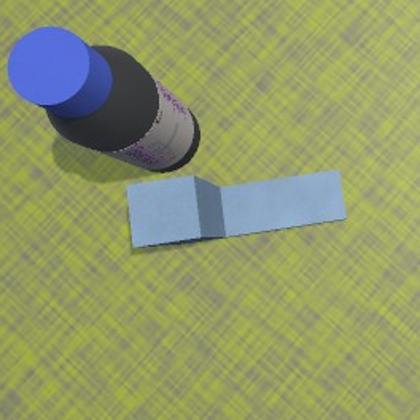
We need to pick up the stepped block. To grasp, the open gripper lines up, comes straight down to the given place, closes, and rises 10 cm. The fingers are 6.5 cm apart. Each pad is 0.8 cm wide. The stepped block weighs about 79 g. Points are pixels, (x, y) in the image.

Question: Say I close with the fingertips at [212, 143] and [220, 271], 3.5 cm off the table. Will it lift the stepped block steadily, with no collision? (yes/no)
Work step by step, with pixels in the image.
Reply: Way in: clear.
The fingers overlap it by 3.6 cm from their tips.
Width at the pads: 2.7 cm
Once gripped, the pads press on it head-on.
Weight: about 79 g
Center of mass: [222, 210], 0.2 cm horizontally from the middle of where it's gripped
The pads can hold that.
Answer: yes
